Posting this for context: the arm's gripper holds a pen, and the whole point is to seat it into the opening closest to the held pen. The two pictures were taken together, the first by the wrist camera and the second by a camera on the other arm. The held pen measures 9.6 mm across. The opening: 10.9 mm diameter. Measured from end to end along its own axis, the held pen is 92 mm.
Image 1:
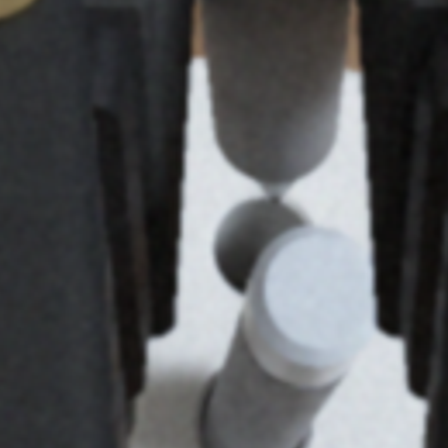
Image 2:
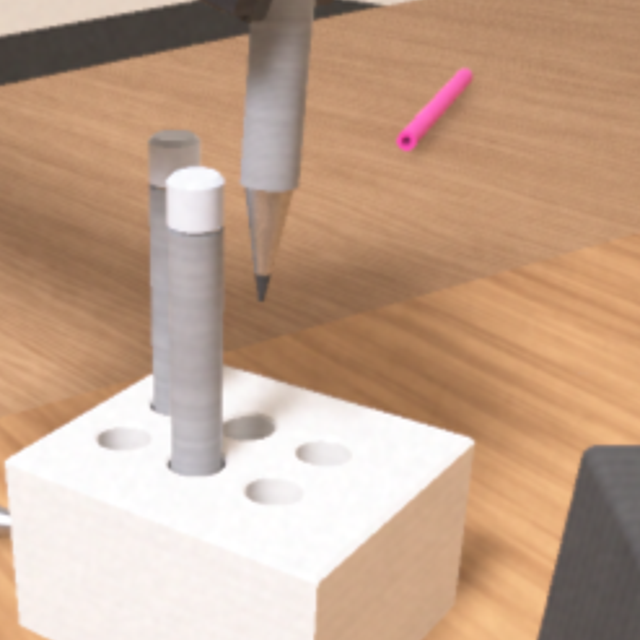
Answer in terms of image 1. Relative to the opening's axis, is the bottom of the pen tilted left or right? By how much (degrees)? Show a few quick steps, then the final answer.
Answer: Bottom at (275,197)
30 mm back along its center line: (275,70)
If it were straight, that would be at (317,70)
The difference has a component of 41.3 px left
At about 14.29 px/mm, that's 41.3 / 14.29 = 2.9 mm
Its top leans asin(2.9 / 30) = 6° that way, so its bottom points right
Answer: right, 6 degrees
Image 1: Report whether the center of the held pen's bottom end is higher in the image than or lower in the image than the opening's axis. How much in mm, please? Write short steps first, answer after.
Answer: Bottom at (275,197), opening at (263,246)
Gap along the axis ≈ 34.3 mm
Pushed straight in, it lands at (244,293)
Its miss has a component of 47.3 px down in the image
Scale that way ≈ 9.71 px/mm
Offset = 47.3 / 9.71 = 4.9 mm
Answer: lower, 4.9 mm
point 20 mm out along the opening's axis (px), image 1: (281,190)
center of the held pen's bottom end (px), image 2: (261,301)
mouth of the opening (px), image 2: (274,488)
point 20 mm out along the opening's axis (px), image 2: (277,388)
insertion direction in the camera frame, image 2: [0.02, 0.86, 0.51]
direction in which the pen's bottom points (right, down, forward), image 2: [-0.03, 0.90, 0.44]
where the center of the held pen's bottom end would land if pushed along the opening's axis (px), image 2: (256,476)
